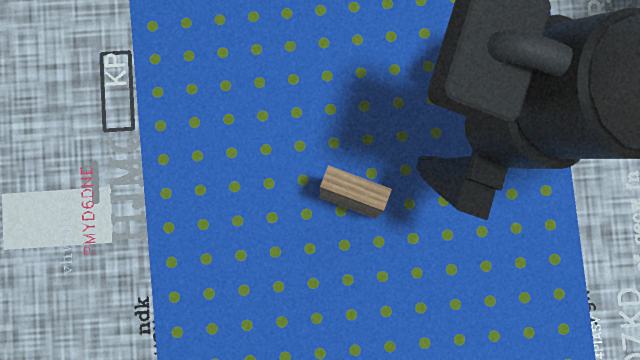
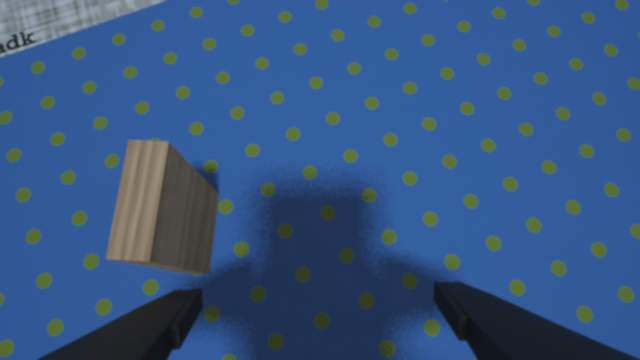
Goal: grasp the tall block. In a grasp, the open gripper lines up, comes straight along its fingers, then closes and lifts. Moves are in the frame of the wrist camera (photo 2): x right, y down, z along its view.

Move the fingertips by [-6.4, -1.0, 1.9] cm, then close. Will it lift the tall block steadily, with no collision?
Yes

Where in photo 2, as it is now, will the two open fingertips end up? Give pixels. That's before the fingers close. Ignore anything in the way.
[27, 253] and [227, 247]
